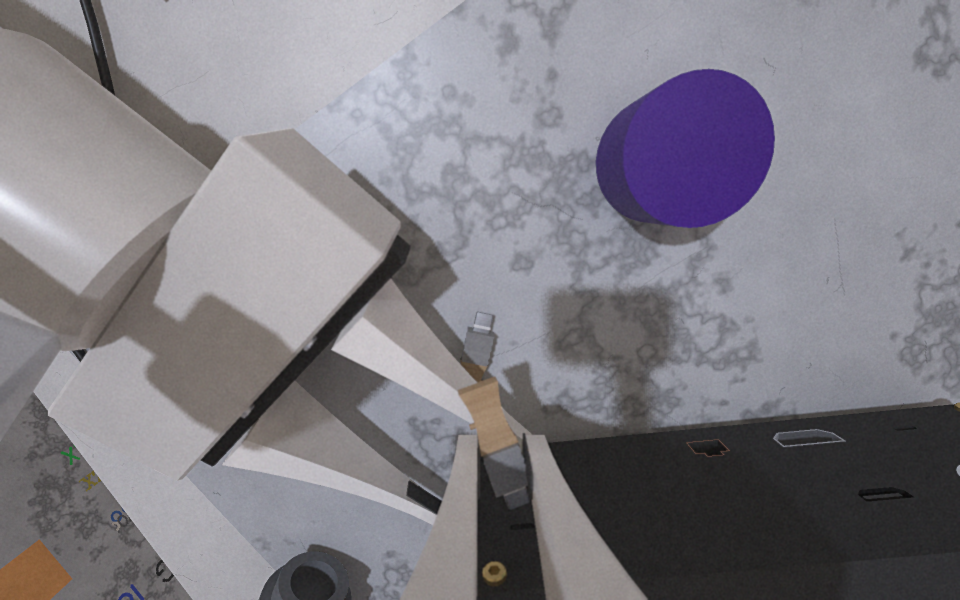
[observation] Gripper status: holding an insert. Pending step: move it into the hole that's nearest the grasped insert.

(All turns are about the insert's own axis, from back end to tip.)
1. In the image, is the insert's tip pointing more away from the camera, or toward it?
Away
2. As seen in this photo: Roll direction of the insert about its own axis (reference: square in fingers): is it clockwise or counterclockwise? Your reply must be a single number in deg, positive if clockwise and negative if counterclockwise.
-8
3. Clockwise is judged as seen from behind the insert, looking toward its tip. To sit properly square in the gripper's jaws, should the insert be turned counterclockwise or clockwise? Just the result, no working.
Clockwise
